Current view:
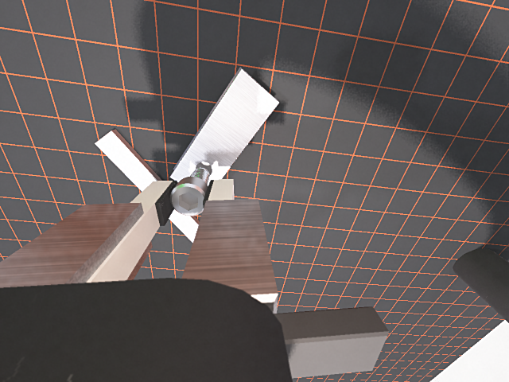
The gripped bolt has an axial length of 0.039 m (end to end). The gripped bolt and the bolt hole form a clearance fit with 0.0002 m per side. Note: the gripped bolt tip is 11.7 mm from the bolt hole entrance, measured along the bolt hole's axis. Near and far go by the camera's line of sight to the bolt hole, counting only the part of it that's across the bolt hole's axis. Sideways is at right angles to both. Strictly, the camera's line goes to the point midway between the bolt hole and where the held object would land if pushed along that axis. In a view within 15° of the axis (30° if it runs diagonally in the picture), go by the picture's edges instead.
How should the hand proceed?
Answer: It's lined up and straight, so push it straight in.
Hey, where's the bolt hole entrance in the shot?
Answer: (203, 170)
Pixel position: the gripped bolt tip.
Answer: (201, 175)
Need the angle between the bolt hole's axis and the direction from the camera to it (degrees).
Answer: 20°
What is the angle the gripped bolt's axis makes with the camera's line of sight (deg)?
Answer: 22°
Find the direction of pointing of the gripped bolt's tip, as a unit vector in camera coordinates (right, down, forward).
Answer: [-0.08, -0.41, 0.91]
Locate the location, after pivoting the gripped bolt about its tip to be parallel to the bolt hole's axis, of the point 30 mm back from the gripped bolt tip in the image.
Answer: (192, 193)
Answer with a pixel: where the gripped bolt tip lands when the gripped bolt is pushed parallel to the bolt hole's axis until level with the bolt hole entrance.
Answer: (203, 170)
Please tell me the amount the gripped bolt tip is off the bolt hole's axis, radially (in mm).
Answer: 0 mm
